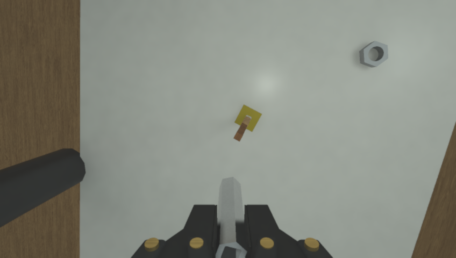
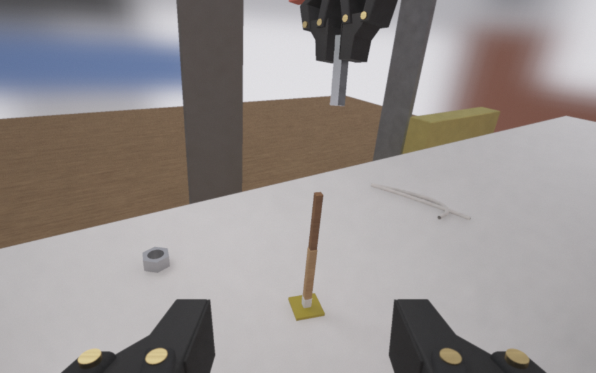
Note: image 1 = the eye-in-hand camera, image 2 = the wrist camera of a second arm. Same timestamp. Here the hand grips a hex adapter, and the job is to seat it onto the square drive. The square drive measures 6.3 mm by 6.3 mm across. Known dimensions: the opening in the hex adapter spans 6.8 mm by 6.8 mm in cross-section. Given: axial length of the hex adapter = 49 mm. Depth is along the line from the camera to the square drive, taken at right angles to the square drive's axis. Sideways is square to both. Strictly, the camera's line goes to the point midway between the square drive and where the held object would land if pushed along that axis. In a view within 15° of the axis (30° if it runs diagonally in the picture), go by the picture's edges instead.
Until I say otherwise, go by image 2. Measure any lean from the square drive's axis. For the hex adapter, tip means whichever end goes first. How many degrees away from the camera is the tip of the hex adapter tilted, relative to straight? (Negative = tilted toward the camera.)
-11°
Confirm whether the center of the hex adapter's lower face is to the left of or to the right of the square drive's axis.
right
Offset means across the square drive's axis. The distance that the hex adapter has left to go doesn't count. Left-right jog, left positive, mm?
6.4 mm
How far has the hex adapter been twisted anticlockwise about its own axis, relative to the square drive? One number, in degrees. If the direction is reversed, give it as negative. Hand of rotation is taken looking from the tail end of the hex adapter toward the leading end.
+9
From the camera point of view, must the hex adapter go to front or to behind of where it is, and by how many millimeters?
To front, 12.9 mm
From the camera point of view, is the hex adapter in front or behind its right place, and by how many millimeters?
Behind, 12.9 mm
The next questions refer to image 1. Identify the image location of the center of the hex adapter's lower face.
x=229, y=185
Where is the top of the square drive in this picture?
x=238, y=136
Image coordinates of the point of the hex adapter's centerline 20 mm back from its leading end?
x=230, y=206
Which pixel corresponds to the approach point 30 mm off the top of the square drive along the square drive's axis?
x=233, y=145
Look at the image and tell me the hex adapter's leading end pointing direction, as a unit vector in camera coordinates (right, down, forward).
[0.00, -0.31, 0.95]
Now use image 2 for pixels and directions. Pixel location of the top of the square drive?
x=318, y=193
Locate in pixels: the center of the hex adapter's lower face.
x=337, y=105
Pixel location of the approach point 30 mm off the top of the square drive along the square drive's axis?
x=322, y=159
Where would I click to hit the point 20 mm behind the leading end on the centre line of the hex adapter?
x=339, y=78
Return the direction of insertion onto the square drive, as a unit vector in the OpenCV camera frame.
[-0.08, 0.90, 0.42]
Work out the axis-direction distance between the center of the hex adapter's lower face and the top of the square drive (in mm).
70.0
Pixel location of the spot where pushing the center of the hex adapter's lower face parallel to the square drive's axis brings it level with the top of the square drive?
x=327, y=188
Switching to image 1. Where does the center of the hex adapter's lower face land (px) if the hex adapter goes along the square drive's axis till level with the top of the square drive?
x=241, y=152
